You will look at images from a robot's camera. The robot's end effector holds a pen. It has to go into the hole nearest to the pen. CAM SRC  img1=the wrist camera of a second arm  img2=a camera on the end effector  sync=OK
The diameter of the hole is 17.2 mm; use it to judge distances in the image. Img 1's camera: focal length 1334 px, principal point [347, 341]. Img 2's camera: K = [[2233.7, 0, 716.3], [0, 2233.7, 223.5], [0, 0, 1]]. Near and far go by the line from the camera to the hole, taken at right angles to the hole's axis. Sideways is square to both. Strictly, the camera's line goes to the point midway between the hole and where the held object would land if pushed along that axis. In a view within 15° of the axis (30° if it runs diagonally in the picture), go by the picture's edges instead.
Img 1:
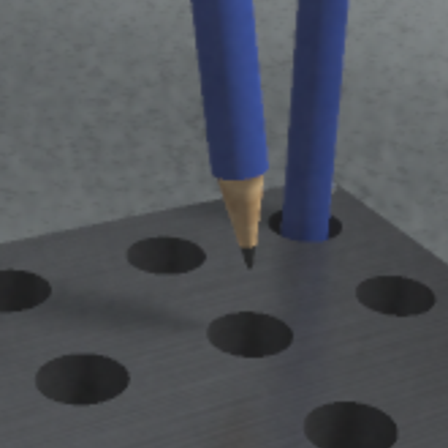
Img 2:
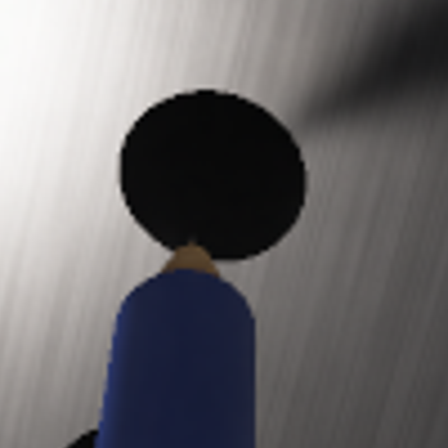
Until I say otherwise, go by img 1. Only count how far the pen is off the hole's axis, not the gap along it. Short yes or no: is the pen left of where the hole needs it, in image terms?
Yes

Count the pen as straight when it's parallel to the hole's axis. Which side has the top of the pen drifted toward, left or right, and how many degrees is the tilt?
Left, 9°

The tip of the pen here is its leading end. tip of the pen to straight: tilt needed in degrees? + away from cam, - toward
+4°

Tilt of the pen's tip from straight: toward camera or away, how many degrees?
Toward, 4°

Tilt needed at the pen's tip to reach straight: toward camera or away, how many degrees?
Away, 4°
